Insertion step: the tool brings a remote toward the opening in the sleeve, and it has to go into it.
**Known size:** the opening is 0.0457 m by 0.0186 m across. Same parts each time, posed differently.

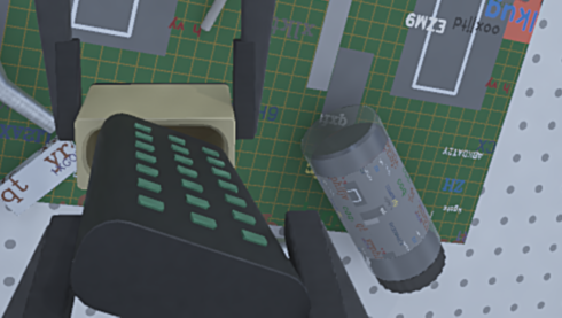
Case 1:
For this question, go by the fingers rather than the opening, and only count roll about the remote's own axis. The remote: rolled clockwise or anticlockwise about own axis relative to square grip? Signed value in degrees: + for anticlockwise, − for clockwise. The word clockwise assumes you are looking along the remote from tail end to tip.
-21
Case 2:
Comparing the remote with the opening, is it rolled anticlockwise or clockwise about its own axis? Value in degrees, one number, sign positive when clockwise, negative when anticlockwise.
22
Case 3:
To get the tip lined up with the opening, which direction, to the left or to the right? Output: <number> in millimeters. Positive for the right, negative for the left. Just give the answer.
-2.4
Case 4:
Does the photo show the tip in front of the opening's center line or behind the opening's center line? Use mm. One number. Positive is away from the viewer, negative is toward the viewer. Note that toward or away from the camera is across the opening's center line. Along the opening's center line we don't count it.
-1.5
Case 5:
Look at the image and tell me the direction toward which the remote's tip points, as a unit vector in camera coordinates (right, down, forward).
[-0.16, -0.08, 0.98]
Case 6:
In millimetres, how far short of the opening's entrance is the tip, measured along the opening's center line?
1.9 mm

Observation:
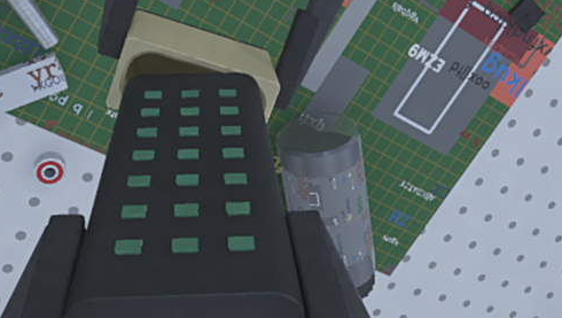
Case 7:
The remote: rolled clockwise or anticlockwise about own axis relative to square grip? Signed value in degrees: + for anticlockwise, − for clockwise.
2
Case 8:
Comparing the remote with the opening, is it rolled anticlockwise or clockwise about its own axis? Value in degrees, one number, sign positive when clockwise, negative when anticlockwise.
-20
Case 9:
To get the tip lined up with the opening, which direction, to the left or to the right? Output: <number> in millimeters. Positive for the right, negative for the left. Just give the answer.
0.5
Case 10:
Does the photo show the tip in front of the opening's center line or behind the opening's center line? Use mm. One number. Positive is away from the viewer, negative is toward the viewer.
0.2
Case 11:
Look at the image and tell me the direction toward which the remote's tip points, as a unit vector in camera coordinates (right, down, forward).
[-0.05, -0.34, 0.94]
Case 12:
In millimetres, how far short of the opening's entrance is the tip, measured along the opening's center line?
0.8 mm

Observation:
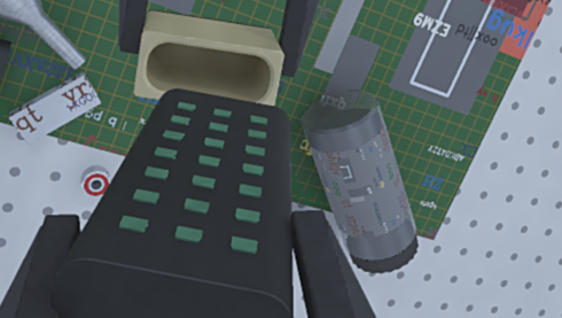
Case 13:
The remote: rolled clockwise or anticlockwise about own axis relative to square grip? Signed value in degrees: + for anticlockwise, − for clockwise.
-9
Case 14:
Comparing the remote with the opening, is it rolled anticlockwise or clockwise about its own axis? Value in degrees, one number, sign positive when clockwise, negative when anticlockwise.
0
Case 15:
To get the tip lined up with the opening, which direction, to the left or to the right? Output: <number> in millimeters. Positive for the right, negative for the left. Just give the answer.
-2.8
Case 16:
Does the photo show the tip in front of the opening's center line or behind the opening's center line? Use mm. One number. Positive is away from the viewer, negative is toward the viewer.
7.3
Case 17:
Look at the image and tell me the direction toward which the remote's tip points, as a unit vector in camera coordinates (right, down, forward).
[0.07, -0.23, 0.97]
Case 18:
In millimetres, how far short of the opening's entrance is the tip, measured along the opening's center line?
29.3 mm

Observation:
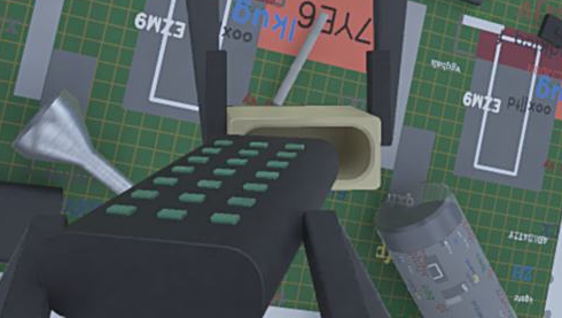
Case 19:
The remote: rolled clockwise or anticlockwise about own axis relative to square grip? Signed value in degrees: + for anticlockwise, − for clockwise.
0
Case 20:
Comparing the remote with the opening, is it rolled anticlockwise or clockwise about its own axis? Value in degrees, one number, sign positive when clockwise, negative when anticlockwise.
0
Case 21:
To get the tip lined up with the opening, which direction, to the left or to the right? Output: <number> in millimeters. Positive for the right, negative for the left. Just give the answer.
13.4
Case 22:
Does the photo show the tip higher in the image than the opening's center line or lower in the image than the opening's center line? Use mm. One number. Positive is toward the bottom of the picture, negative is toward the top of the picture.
0.3
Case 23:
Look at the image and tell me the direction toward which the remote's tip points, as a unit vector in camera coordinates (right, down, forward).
[0.27, -0.04, 0.96]
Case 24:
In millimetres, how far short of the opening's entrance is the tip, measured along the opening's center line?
9.5 mm

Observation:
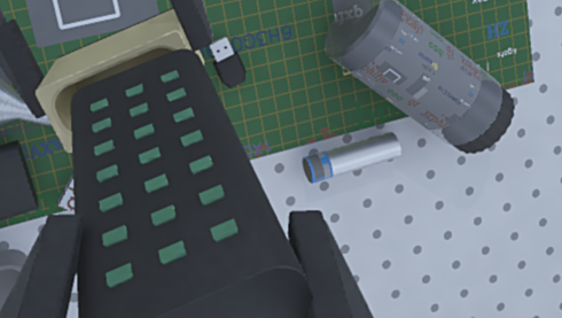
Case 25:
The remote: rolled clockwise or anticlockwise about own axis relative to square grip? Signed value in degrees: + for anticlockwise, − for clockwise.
20
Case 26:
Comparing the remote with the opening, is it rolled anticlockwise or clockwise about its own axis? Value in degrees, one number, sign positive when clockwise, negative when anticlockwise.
4
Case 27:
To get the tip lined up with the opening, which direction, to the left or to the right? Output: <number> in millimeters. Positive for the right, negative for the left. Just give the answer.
-5.2
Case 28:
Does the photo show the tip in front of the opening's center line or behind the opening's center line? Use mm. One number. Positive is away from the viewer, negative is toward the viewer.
-5.6
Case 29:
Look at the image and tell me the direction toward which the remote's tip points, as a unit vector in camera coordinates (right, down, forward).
[-0.23, -0.37, 0.90]
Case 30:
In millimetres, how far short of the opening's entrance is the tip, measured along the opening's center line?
9.1 mm

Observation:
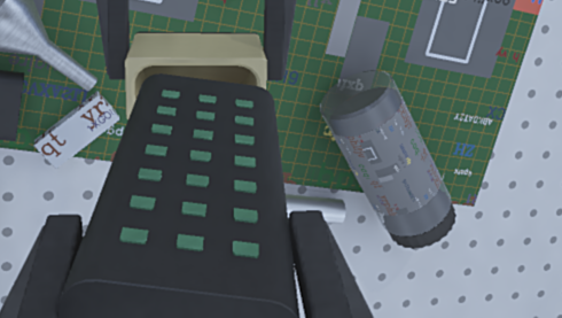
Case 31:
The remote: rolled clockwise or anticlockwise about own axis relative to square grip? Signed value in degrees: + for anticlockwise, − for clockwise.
-6
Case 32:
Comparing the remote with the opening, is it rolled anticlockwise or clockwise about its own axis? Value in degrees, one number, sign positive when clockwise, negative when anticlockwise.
6
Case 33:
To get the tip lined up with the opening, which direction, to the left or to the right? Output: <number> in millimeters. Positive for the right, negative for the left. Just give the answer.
-3.6
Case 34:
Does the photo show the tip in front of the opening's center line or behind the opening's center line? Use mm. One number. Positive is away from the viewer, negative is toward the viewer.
-6.8
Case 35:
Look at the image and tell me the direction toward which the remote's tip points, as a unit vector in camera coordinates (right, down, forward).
[0.01, -0.31, 0.95]
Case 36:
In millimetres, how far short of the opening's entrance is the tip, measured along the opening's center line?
31.9 mm

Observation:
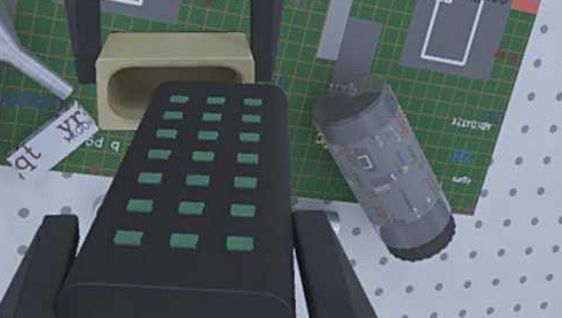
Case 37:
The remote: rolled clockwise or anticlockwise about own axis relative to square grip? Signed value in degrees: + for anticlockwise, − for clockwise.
0
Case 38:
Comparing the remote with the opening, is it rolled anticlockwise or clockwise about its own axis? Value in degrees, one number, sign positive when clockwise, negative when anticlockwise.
0
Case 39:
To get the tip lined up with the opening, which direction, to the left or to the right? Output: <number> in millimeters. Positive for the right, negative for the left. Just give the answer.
-14.3
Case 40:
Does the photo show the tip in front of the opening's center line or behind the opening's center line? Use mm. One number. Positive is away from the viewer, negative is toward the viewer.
1.9
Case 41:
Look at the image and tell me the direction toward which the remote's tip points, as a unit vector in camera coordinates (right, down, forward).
[0.06, -0.30, 0.95]
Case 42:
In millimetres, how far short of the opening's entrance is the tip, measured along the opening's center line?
8.2 mm

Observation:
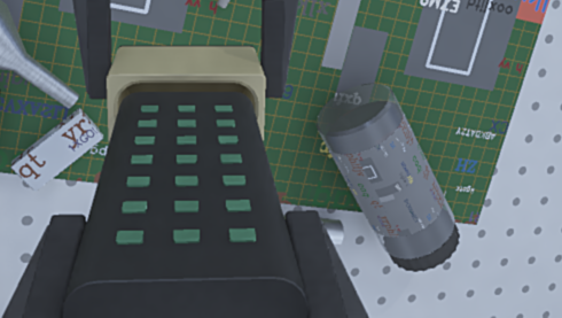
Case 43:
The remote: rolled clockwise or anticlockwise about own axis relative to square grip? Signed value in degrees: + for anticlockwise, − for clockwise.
0
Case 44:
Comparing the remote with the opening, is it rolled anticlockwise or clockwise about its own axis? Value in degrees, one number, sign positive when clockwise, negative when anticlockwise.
0
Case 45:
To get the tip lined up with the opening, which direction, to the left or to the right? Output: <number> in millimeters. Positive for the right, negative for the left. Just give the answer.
0.0
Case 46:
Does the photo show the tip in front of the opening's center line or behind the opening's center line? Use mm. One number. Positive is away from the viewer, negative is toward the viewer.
0.0
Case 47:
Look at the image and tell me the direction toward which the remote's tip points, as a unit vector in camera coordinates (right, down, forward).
[-0.07, -0.25, 0.97]
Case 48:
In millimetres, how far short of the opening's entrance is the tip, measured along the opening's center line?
4.9 mm
